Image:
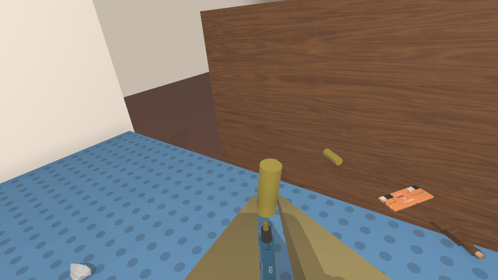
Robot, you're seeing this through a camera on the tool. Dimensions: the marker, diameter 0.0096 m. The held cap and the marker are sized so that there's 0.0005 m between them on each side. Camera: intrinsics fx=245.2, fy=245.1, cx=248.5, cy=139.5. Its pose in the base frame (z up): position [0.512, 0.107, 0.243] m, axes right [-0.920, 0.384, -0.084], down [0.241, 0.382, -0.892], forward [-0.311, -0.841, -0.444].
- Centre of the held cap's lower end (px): (265, 210)
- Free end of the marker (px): (265, 222)
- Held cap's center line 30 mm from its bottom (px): (269, 176)
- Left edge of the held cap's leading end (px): (255, 209)
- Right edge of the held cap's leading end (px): (275, 210)
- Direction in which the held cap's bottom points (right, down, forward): [-0.05, 0.86, 0.50]
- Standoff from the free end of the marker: 29.7 mm
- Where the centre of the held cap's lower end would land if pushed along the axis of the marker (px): (267, 240)
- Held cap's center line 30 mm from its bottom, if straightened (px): (263, 174)
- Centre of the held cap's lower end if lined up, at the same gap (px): (263, 193)
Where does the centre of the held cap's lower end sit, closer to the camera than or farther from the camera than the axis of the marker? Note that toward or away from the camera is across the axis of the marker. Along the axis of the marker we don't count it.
Closer
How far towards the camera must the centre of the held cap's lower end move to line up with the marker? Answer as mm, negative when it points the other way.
-18.4
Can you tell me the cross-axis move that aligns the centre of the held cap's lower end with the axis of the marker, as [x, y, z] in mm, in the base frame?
[-6.4, -17.3, 0.0]
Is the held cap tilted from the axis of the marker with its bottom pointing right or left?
Left
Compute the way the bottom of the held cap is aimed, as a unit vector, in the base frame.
[0.09, -0.11, -0.99]
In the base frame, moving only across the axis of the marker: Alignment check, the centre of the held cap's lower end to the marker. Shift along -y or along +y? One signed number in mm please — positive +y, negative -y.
-17.3
